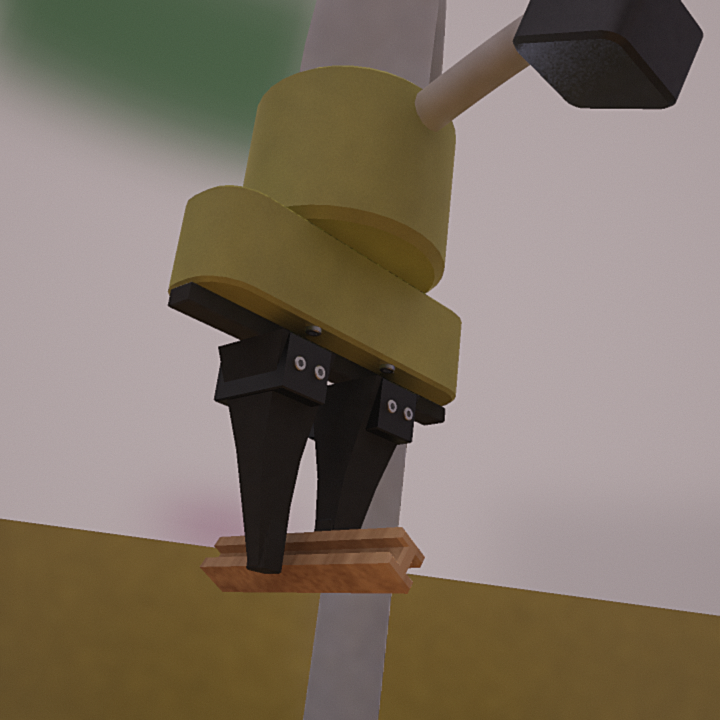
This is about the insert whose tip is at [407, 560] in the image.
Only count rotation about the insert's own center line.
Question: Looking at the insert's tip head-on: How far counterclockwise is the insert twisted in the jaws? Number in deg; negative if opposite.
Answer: -29
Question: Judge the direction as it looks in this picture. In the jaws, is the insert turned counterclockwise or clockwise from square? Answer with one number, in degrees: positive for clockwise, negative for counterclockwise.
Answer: +29
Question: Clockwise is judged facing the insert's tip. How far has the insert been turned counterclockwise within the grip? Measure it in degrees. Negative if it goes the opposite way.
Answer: -29
